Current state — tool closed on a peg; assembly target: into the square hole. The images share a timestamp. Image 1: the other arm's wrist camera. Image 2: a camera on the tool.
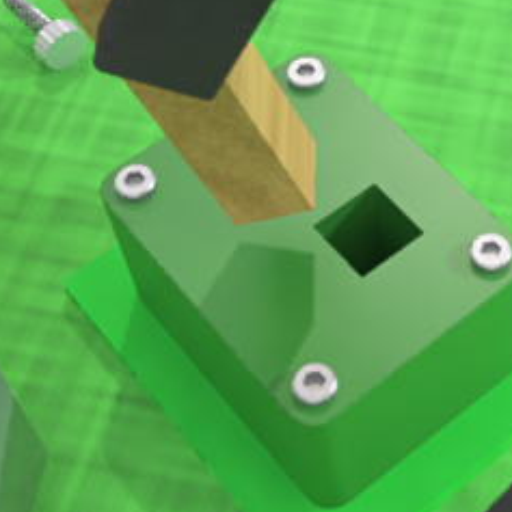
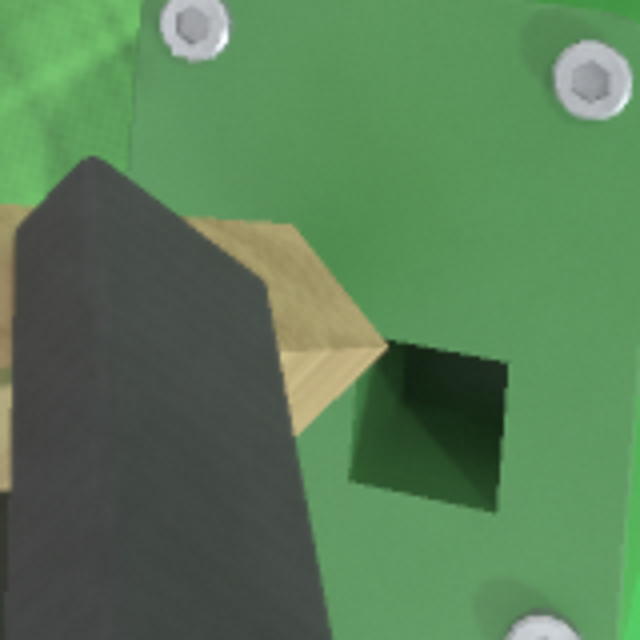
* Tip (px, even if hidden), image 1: (278, 186)
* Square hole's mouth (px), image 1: (368, 229)
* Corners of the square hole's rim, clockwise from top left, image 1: (312, 226), (374, 182), (425, 232), (362, 278)
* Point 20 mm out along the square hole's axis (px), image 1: (360, 153)
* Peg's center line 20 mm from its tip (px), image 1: (221, 105)
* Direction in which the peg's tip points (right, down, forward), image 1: [0.28, 0.56, 0.78]
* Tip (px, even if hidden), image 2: (291, 335)
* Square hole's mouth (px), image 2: (427, 422)
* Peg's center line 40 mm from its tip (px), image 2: (28, 345)
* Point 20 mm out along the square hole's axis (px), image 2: (379, 503)
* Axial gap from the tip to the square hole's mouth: 11.4 mm
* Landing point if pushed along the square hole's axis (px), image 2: (323, 300)
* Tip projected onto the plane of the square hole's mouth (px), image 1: (286, 229)
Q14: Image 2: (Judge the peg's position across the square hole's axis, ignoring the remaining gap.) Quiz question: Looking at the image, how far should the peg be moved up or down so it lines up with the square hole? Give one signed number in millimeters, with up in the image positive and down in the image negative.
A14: -9.2 mm
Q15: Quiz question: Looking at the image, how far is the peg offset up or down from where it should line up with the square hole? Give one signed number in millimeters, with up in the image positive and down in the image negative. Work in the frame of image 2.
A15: +9.2 mm
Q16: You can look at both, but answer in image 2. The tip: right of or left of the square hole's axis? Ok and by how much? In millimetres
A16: Left, 8.7 mm
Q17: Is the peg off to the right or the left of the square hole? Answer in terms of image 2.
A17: It's off to the left.
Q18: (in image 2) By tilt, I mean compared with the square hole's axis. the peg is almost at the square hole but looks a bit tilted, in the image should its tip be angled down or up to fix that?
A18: its tip should be angled up.
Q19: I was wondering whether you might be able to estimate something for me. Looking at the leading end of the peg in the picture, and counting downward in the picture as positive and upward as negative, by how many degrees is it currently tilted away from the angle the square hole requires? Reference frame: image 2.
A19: +12°
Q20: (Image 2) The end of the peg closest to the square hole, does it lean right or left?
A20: It leans right.
